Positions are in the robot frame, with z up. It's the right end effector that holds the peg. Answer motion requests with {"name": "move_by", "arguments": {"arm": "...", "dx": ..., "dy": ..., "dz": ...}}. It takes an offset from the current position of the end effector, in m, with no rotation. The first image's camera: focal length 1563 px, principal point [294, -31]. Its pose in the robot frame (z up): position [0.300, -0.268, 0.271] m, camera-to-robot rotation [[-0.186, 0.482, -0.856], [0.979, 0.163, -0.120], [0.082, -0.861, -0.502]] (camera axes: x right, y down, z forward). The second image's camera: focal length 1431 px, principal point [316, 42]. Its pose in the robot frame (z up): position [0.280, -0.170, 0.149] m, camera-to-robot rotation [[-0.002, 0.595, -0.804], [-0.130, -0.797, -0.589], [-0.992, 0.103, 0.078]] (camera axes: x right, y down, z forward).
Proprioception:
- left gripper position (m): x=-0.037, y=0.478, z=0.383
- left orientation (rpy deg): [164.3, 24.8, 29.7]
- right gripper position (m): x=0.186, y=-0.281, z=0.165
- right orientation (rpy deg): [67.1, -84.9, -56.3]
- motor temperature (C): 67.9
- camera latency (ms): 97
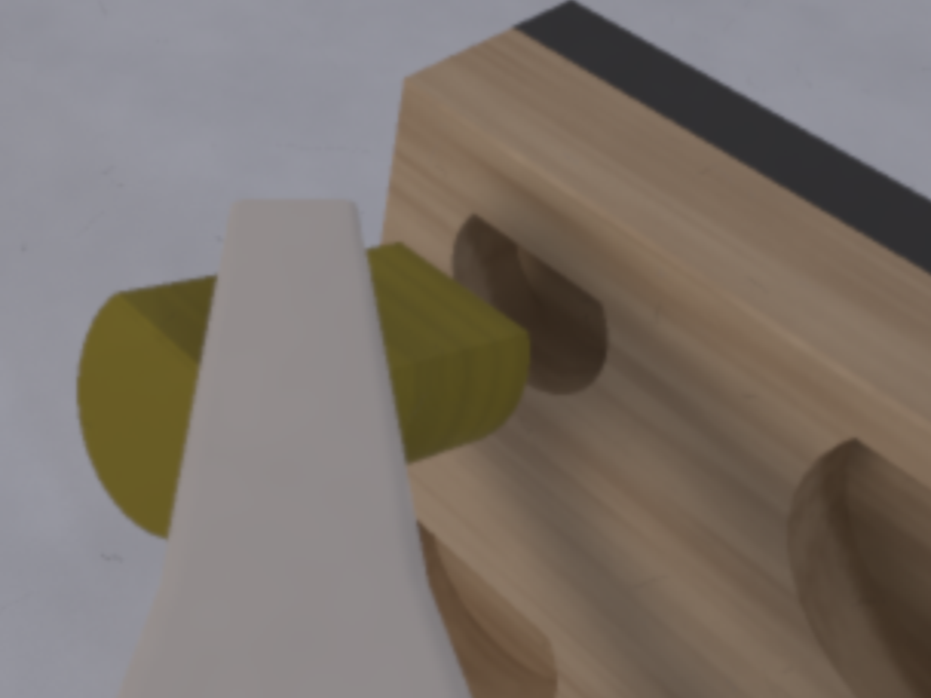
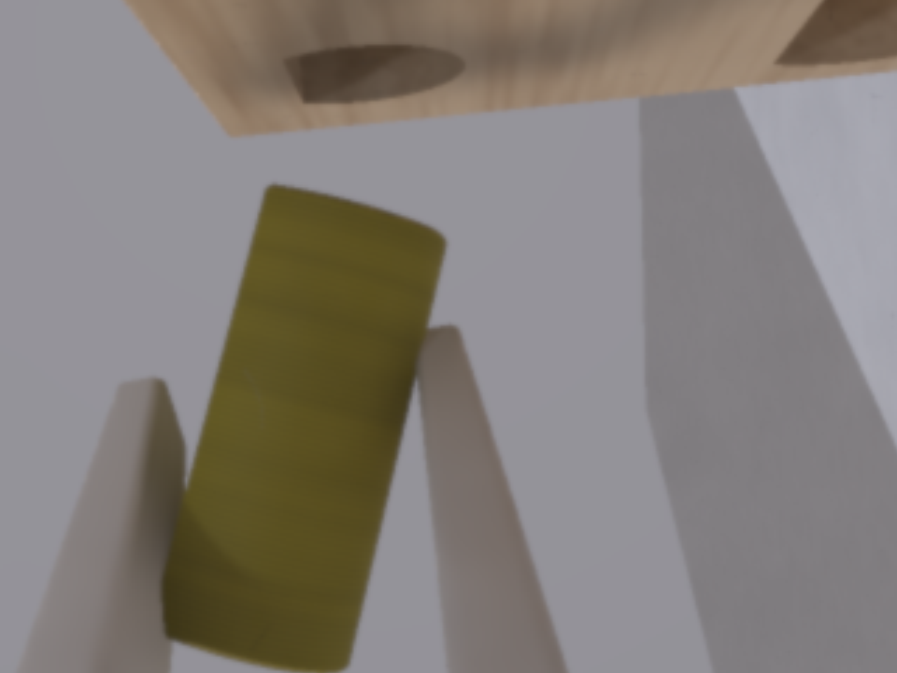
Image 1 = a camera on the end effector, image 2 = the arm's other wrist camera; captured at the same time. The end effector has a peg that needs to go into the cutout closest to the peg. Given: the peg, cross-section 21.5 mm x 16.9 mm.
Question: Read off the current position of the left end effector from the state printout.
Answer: x=-0.037, y=0.478, z=0.383
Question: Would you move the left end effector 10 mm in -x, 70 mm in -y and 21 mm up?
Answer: {"name": "move_by", "arguments": {"arm": "left", "dx": -0.010, "dy": -0.070, "dz": 0.021}}
